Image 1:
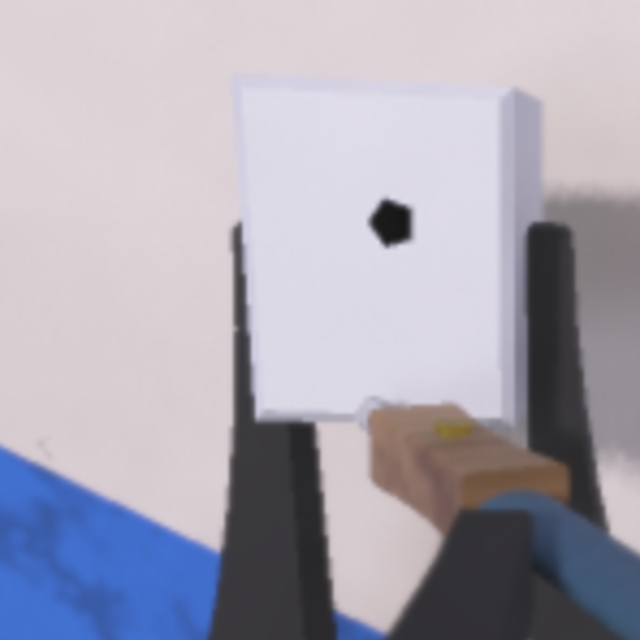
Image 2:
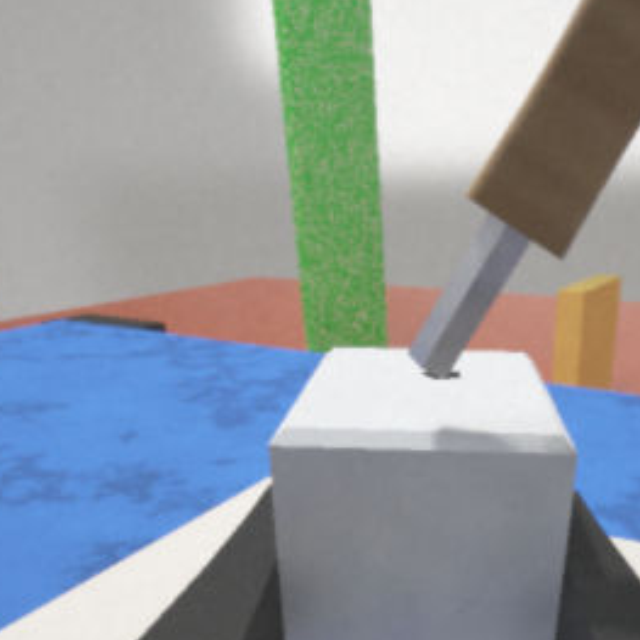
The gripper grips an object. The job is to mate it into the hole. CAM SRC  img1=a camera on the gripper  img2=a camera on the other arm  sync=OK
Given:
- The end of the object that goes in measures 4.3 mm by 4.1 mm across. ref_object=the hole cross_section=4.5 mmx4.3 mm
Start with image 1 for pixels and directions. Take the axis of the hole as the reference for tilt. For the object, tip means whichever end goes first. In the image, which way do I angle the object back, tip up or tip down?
Tip down
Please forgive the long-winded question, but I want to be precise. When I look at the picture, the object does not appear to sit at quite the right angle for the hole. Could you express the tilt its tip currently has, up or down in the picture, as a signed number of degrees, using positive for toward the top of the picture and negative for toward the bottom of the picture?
+2°
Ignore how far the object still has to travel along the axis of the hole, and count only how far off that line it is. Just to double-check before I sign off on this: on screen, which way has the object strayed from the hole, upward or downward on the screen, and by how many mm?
Downward, 19 mm
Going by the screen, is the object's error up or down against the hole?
The error is down on the screen.
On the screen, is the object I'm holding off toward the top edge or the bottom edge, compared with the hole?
bottom
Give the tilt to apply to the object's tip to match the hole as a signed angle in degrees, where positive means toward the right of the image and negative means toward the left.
+29°
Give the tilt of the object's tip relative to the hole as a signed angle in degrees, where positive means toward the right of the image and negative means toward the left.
-29°
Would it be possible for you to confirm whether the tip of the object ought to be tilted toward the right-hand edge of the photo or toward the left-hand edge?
It ought to be tilted toward the right-hand edge.
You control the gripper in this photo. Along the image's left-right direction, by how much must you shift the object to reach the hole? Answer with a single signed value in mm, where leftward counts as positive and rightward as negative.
-2 mm
